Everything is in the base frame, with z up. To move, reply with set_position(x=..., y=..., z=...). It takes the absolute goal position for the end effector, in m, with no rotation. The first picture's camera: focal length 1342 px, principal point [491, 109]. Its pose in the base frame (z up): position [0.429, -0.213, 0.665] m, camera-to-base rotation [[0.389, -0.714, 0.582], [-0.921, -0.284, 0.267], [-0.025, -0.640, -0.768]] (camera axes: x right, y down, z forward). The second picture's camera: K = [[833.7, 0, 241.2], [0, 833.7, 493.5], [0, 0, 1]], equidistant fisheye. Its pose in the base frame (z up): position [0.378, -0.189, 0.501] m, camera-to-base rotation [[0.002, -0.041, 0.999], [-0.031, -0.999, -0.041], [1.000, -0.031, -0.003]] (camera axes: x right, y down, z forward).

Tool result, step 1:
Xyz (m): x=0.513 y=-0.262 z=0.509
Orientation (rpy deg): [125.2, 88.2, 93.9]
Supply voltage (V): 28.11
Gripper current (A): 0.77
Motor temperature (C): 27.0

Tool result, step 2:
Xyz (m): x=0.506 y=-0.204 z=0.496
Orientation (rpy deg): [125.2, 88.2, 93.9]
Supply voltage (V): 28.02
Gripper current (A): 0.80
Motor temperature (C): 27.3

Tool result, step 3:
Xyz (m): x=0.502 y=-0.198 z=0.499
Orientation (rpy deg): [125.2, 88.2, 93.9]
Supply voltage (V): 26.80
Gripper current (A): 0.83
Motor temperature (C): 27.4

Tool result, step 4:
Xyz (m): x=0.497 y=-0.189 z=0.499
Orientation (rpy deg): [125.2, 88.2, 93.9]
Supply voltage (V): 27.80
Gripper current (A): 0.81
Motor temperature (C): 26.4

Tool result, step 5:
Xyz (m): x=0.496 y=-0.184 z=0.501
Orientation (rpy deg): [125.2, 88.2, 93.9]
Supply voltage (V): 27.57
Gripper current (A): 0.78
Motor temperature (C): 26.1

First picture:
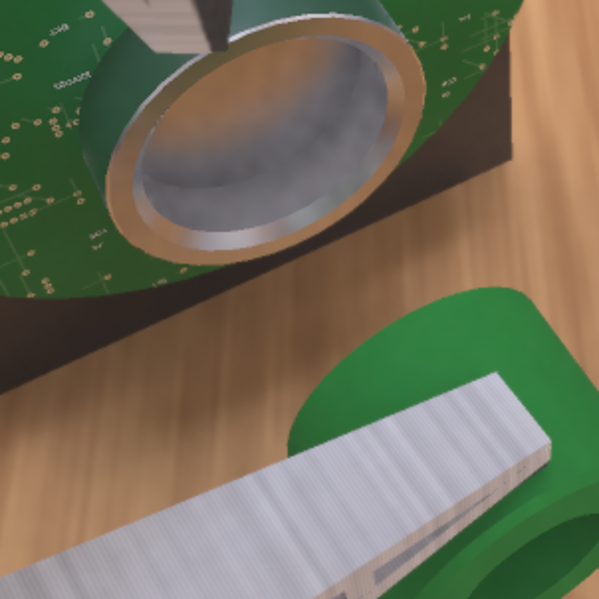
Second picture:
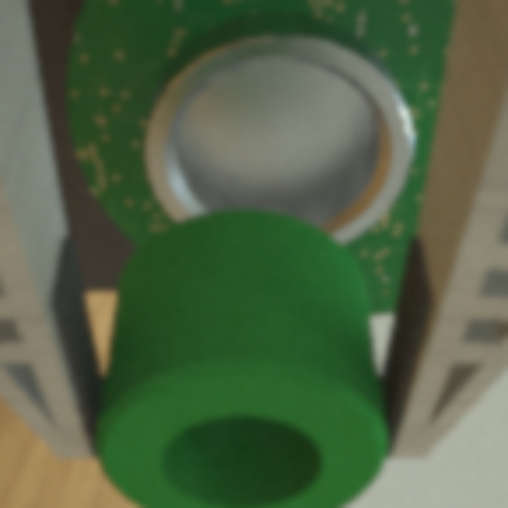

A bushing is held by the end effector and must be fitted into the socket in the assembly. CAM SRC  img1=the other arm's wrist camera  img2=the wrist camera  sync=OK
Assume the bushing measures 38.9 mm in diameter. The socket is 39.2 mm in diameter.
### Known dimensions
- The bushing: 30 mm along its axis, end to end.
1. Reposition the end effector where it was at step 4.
set_position(x=0.497, y=-0.189, z=0.499)

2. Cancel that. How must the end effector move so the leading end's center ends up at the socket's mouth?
set_position(x=0.520, y=-0.150, z=0.509)
